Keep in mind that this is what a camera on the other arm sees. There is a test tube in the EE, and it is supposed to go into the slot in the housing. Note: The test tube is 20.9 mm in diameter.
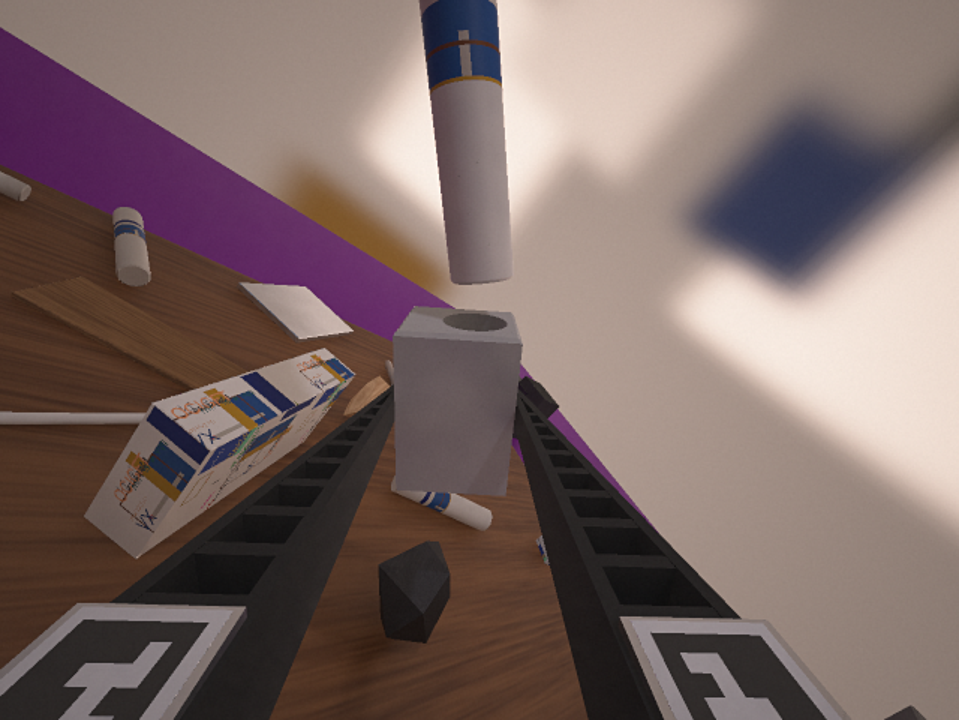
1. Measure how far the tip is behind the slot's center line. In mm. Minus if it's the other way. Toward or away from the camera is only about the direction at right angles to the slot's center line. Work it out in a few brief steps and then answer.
Tip at (482, 280), slot at (475, 321)
Gap along the axis ≈ 12.9 mm
Pushed straight in, it lands at (479, 318)
Its miss has a component of 3.6 px away from the viewer
Scale that way ≈ 0.79 px/mm
Offset = 3.6 / 0.79 = 4.6 mm
So: 4.6

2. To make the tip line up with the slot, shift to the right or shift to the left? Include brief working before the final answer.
Tip at (482, 280), slot at (475, 321)
Gap along the axis ≈ 12.9 mm
Pushed straight in, it lands at (479, 318)
Its miss has a component of 4.4 px to the right
Scale that way ≈ 2.95 px/mm
Offset = 4.4 / 2.95 = 1.5 mm
So: Left

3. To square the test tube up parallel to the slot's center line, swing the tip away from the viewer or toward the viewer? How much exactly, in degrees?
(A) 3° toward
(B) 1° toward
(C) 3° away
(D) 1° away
C

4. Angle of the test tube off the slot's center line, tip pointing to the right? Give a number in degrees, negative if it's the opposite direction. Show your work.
Tip at (482, 280)
50 mm back along its center line: (467, 106)
If it were straight, that would be at (494, 102)
The difference has a component of 27.1 px to the left
At about 3.48 px/mm, that's 27.1 / 3.48 = 7.8 mm
Its tail end leans asin(7.8 / 50) = 9° that way, so its tip points to the right
So: 9
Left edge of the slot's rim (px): (443, 319)
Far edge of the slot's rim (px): (476, 313)
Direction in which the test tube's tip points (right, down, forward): [0.09, 0.95, 0.31]
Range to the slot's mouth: 12.6 cm
